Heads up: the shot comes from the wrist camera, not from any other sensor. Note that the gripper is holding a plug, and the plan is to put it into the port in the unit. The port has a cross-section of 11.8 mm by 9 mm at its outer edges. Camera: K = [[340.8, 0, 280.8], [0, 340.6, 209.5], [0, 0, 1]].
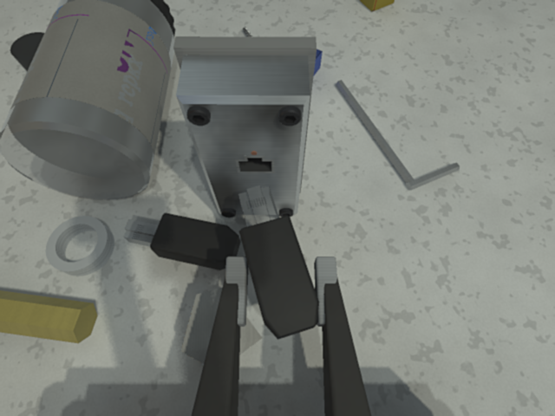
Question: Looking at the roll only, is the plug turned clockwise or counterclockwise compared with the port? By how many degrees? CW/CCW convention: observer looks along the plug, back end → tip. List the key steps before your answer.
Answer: Across its tip, its midline runs from [239, 197] to [269, 189]
Matched to the port, that would run from [239, 197] to [269, 190]
So it's rolled about 0°
Answer: 0°

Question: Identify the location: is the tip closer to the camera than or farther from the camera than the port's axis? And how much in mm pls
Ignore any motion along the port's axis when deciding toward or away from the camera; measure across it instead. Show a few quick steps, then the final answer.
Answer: Tip at [254, 193], port at [255, 166]
Gap along the axis ≈ 6.5 mm
Pushed straight in, it lands at [254, 179]
Its miss has a component of 12.7 px farther from the camera
Scale that way ≈ 1.44 px/mm
Offset = 12.7 / 1.44 = 8.8 mm
Answer: Farther, 8.8 mm

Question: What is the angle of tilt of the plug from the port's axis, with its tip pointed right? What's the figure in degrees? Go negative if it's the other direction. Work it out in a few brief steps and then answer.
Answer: Tip at [254, 193]
50 mm back along its center line: [294, 326]
If it were straight, that would be at [248, 333]
The difference has a component of 46.1 px right
At about 3.17 px/mm, that's 46.1 / 3.17 = 14.5 mm
Its back end leans asin(14.5 / 50) = 17° that way, so its tip points left
Answer: -17

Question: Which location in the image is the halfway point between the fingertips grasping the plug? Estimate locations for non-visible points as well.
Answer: [281, 259]

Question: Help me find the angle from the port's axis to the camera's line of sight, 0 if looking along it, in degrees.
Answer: 56°

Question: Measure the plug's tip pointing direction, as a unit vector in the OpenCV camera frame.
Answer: [-0.29, -0.86, 0.41]

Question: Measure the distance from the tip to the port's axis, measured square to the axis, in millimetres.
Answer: 8.8 mm
